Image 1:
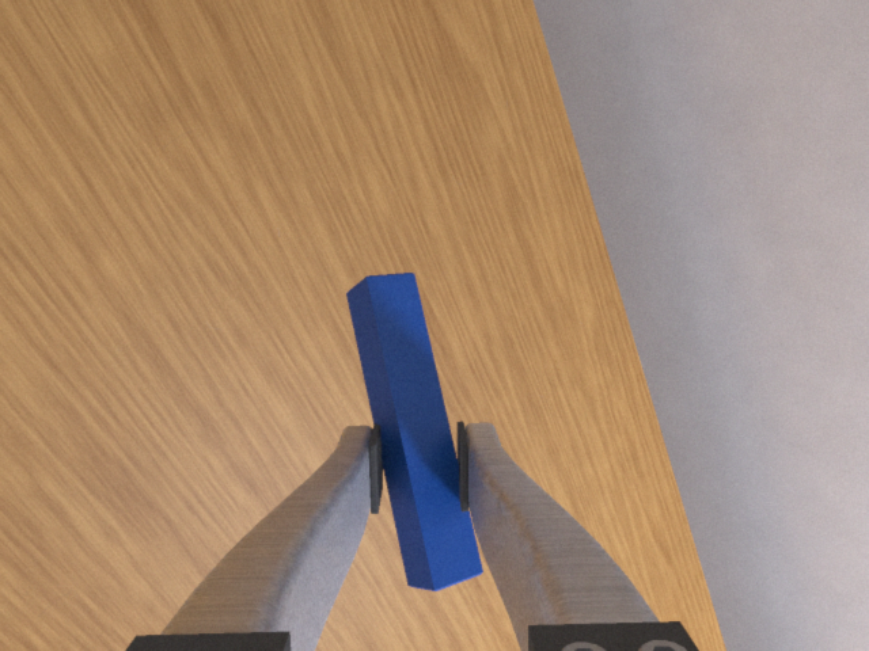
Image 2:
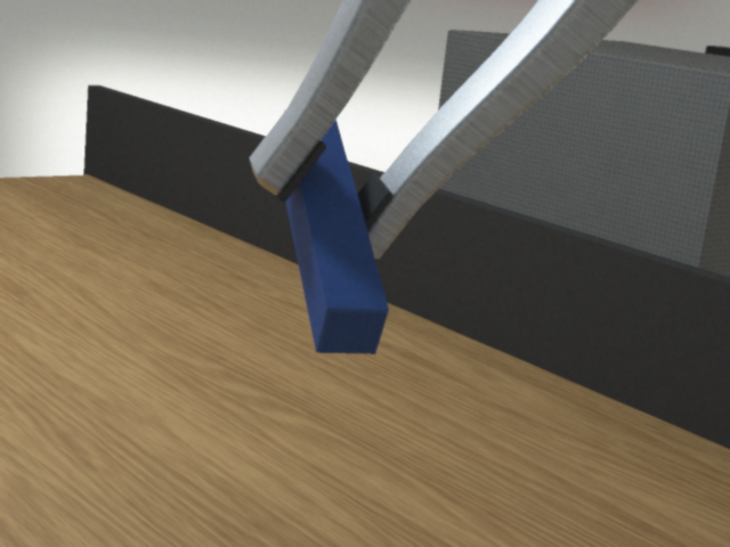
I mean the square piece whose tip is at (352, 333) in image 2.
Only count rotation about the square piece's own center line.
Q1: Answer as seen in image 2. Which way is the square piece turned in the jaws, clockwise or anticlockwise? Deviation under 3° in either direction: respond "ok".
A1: Anticlockwise

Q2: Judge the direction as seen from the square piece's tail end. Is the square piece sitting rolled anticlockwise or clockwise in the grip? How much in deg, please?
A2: 29° clockwise
